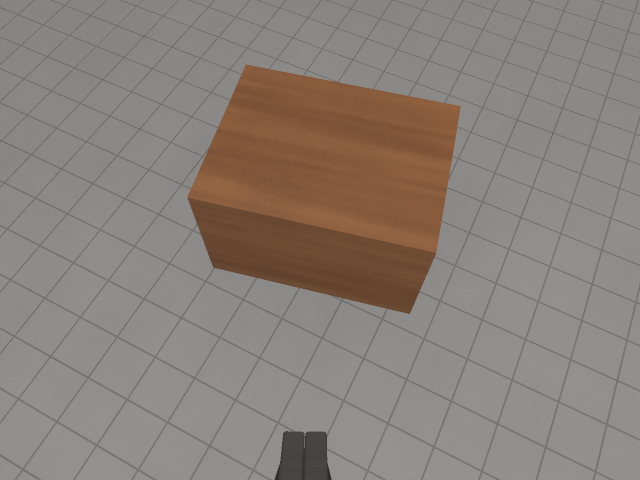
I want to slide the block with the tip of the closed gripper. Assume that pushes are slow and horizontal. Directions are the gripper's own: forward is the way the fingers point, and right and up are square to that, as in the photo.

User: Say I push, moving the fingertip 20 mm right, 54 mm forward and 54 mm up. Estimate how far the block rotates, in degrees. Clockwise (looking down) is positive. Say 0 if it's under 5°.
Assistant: -37

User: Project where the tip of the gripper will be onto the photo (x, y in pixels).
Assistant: (370, 200)

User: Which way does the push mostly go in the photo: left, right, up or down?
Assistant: up

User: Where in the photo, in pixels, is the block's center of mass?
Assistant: (329, 191)

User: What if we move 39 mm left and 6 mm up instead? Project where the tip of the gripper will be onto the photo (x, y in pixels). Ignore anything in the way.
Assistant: (153, 425)

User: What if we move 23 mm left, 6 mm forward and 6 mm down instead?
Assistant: (222, 450)

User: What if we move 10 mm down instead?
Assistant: (304, 479)
